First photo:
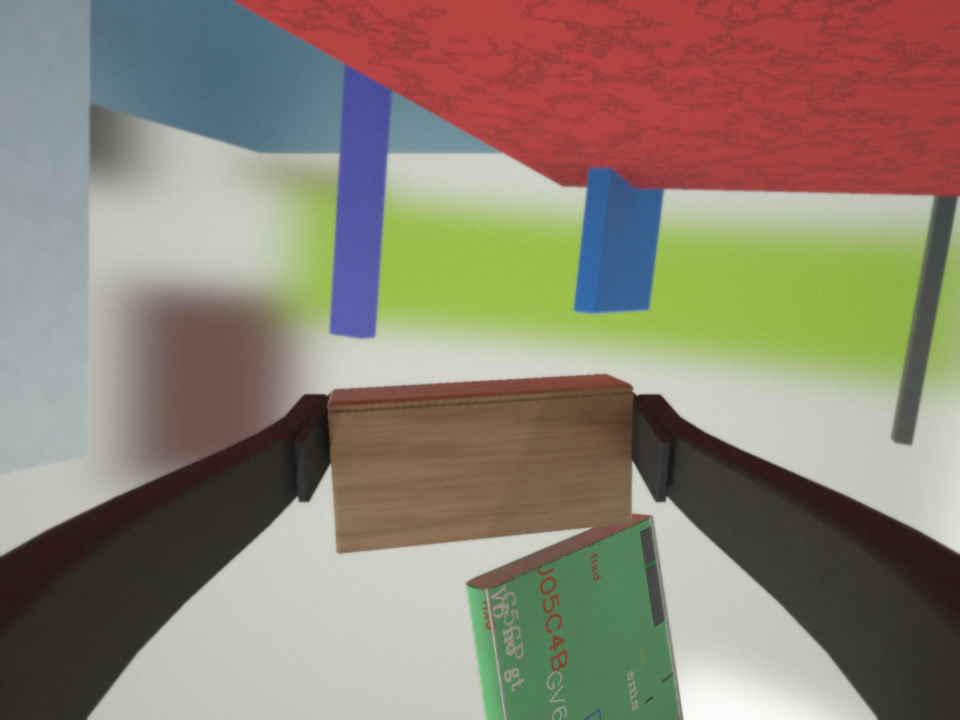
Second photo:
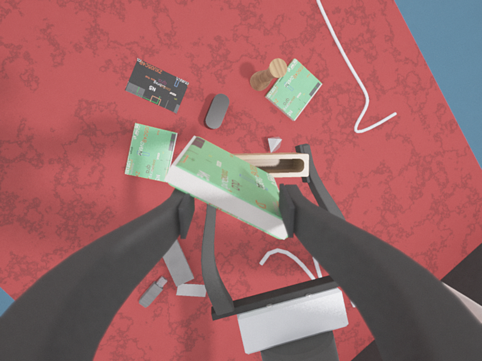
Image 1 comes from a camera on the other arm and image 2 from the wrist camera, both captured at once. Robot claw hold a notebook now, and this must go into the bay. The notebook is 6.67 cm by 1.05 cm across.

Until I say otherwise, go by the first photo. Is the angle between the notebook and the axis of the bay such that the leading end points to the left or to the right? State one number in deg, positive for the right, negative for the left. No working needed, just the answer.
-8
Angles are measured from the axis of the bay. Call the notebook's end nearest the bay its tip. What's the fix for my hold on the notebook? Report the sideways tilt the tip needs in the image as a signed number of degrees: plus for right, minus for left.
8°
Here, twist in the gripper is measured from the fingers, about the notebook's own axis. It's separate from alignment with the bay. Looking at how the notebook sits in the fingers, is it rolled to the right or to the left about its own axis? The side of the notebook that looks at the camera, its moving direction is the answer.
right
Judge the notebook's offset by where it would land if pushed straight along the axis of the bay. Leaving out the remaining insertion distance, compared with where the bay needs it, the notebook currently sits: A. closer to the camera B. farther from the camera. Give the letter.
B
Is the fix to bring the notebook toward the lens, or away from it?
Toward the lens, 10.1 mm.
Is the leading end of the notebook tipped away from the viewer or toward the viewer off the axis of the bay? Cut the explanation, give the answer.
away
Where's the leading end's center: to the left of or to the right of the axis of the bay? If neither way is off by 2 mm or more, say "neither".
right
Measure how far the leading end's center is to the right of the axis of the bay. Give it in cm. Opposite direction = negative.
+2.18
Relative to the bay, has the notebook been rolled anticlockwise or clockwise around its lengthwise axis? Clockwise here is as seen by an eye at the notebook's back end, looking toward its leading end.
clockwise
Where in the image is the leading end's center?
[567, 546]
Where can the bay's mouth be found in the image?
[484, 523]
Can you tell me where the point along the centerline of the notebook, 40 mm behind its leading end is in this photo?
[589, 692]
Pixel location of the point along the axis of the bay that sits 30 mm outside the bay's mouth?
[486, 631]
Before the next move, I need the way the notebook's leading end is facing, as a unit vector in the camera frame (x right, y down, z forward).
[-0.15, -0.99, 0.01]
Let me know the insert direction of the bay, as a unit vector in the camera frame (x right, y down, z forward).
[-0.02, -0.99, -0.15]
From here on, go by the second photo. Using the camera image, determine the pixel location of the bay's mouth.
[262, 166]
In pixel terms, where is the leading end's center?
[232, 162]
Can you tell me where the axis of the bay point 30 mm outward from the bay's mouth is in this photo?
[270, 169]
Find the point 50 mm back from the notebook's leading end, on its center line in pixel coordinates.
[232, 183]
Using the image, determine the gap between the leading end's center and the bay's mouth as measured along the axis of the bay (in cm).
1.07 cm
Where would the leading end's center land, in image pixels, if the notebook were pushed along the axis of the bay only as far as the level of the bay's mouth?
[231, 161]
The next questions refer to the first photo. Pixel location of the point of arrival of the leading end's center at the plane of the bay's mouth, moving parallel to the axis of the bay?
[567, 509]
